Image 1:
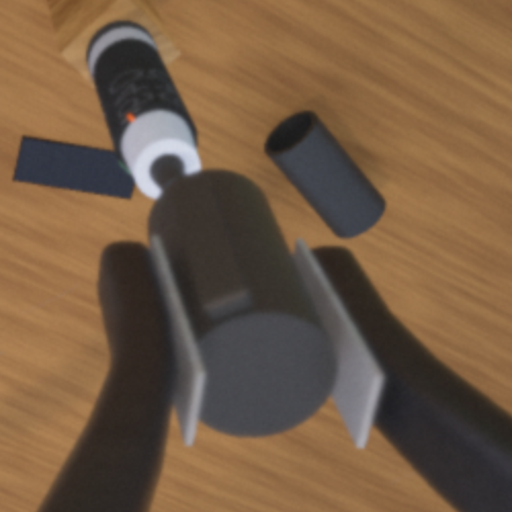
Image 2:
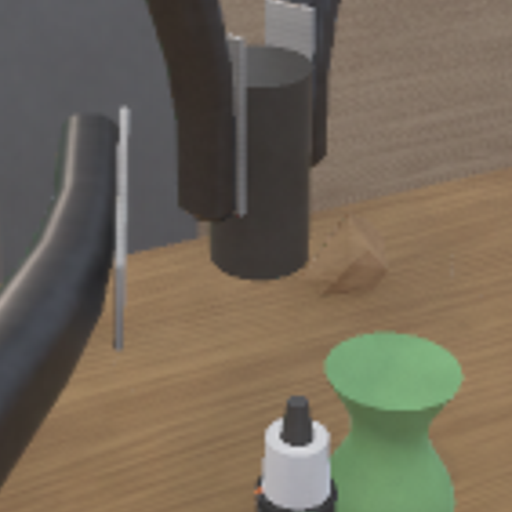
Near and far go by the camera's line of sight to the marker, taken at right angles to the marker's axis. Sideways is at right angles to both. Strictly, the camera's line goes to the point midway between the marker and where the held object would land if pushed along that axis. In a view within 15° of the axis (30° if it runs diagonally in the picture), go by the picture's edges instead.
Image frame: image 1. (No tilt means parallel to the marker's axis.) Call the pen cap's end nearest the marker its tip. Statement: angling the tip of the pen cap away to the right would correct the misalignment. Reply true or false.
false

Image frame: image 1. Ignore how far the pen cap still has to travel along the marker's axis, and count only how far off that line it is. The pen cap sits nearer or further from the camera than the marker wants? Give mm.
Nearer, 8.2 mm.

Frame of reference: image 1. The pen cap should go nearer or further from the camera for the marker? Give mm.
Further, 8.2 mm.

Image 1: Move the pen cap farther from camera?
Yes
